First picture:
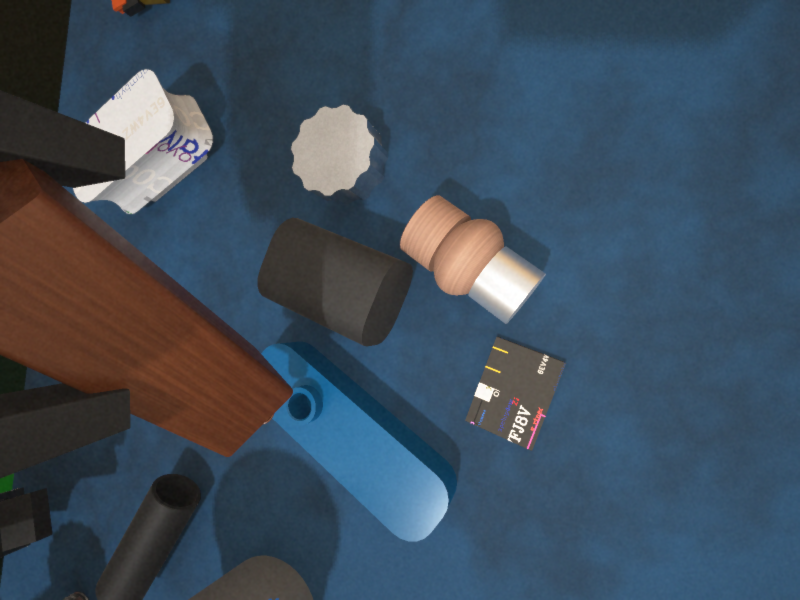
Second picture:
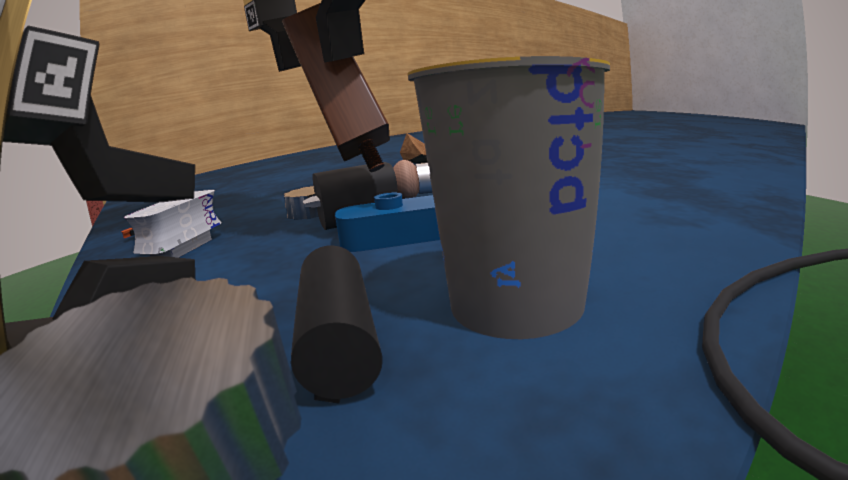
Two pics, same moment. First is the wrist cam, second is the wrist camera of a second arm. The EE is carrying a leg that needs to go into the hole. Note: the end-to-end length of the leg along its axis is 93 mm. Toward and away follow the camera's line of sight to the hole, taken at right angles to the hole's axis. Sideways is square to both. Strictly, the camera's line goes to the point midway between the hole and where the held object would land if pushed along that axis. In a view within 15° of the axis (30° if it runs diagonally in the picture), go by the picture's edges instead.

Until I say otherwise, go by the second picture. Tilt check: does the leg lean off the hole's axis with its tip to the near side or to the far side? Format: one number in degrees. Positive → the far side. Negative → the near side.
-24

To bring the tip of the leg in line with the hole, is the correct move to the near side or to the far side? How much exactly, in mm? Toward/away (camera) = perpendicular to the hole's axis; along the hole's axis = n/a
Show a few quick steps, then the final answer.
The second picture: tip at (377, 168), hole at (387, 195)
The first picture: tip at (264, 413), hole at (298, 406)
Let g be the gap along the axis, d the offset away from the second picture's camera, and s the offset to the right in the second picture
s ≈ -3.5 mm
In the second picture it looks 13.3 mm out along the axis: 0.98 g + 0.21 d = 13.3
In the first picture it looks 10.8 mm out along the axis: 0.53 g - 0.73 d - 0.42 s = 10.8
Solving: g = 14.1 mm, d = -2.5 mm
Answer: far side, 2.5 mm
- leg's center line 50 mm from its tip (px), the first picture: (155, 342)
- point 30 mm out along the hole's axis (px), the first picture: (244, 426)
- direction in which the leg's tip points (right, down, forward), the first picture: [0.27, 0.54, 0.79]
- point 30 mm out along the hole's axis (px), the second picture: (381, 133)
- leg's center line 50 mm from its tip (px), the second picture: (336, 83)
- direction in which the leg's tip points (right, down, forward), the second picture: [0.44, 0.90, -0.07]
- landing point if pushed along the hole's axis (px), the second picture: (380, 197)
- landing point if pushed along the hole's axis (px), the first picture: (288, 404)

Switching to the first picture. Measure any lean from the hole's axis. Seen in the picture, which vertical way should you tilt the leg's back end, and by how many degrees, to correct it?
Down, 28°

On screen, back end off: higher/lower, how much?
Higher, 28°

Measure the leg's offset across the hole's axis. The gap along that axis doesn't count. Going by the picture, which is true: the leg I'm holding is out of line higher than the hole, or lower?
higher

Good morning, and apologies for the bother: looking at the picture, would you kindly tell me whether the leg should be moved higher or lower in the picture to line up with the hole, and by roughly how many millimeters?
Lower, by 1.8 mm
